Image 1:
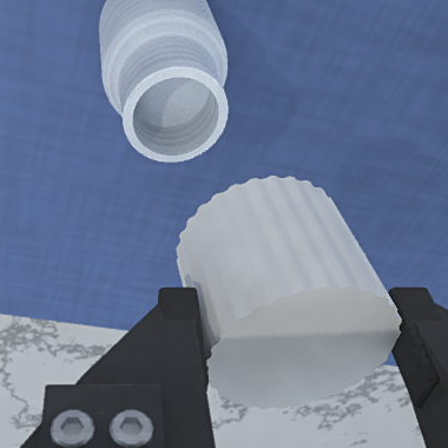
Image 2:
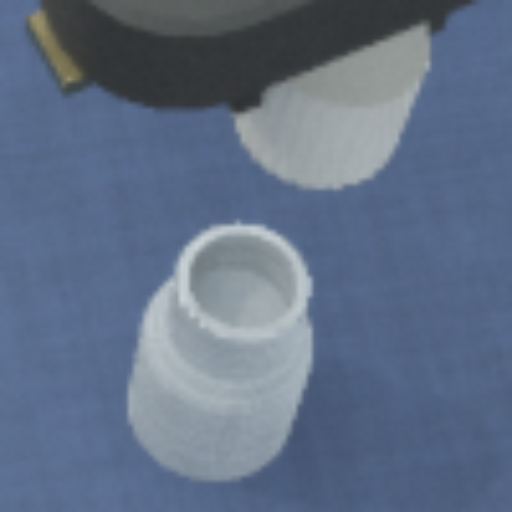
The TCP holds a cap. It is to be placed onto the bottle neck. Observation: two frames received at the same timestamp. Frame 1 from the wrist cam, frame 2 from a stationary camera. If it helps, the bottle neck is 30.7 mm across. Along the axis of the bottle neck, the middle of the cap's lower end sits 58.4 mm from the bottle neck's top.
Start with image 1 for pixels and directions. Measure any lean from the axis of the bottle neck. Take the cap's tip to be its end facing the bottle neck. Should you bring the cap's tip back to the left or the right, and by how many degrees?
The right, 3°
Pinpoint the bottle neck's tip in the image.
(175, 118)
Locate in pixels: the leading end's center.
(256, 243)
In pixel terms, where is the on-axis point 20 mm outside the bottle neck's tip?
(184, 156)
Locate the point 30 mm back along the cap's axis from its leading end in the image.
(301, 352)
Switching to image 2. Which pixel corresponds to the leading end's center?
(315, 119)
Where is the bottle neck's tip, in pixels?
(243, 280)
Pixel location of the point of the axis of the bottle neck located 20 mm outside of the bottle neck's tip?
(254, 236)
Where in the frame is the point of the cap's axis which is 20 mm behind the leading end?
(334, 65)
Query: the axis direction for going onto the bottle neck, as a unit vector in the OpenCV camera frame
[-0.02, 0.51, 0.86]
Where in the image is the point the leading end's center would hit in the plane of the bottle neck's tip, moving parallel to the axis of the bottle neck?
(277, 255)
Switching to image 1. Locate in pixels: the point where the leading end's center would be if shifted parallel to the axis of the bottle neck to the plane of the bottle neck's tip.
(212, 109)
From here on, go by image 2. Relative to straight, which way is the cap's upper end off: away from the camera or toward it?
Its upper end is off away from the camera.
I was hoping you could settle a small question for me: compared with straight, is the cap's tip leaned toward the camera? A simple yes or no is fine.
Yes
